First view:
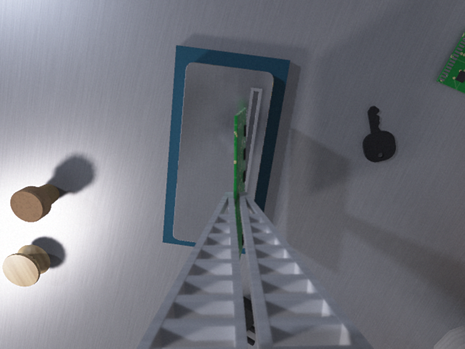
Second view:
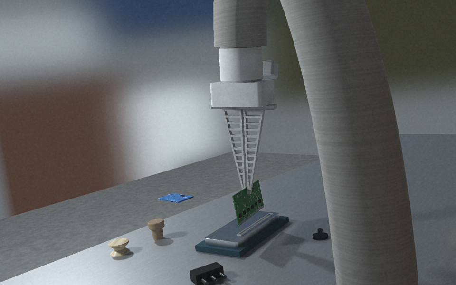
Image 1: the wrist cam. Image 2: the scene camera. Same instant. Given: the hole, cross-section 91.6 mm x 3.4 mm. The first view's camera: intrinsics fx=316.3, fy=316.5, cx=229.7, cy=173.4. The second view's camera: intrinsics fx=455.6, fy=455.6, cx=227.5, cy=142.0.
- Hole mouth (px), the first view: (246, 160)
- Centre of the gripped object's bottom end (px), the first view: (244, 178)
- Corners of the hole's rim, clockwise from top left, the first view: (253, 91), (258, 92), (239, 220), (235, 219)
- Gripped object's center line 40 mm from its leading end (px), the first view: (235, 200)
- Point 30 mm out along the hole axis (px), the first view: (245, 173)
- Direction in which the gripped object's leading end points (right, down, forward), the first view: [0.15, -0.28, 0.95]
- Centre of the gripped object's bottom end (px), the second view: (251, 216)
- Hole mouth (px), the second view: (255, 223)
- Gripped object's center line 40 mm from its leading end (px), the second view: (246, 189)
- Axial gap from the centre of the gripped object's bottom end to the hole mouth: 14.0 mm
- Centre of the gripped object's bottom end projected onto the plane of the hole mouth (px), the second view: (252, 225)
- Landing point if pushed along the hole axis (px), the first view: (244, 172)

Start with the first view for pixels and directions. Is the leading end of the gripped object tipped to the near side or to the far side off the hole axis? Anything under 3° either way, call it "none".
none

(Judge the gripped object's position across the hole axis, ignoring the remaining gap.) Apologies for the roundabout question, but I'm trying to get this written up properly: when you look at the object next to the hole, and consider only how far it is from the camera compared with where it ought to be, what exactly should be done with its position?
Move it closer to the camera

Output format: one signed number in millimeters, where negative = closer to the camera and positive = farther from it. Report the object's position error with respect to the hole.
8.7

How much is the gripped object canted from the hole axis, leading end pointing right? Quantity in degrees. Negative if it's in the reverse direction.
5

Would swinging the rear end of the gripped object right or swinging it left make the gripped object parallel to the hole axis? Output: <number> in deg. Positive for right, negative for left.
5

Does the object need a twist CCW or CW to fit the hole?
It needs a 7° twist CW.

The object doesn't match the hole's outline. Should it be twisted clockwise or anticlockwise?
clockwise

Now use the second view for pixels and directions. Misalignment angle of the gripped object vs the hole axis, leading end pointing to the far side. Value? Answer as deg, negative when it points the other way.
-3

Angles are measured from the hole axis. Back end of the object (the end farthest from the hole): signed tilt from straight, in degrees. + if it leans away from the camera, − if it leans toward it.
3°
